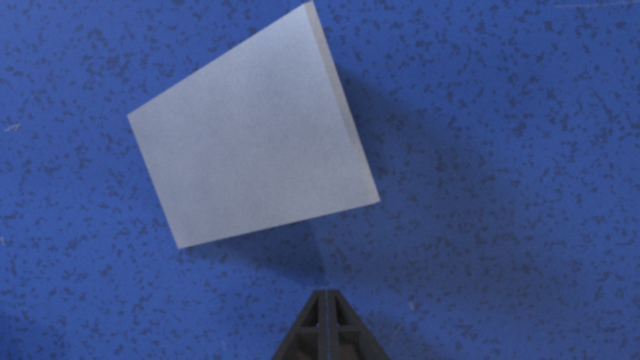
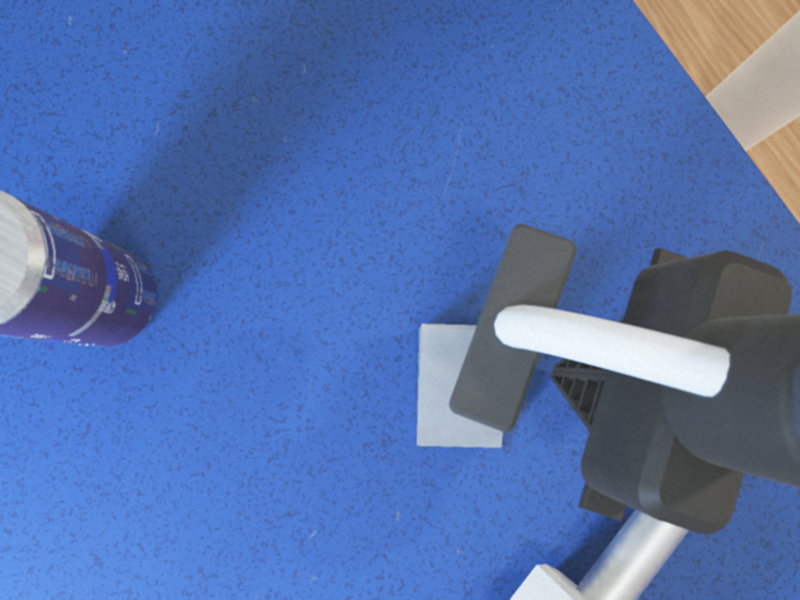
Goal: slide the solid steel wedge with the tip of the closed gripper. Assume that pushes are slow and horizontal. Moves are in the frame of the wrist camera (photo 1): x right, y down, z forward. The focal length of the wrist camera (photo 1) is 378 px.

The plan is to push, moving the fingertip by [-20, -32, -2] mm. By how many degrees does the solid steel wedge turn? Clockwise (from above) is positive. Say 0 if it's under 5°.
16
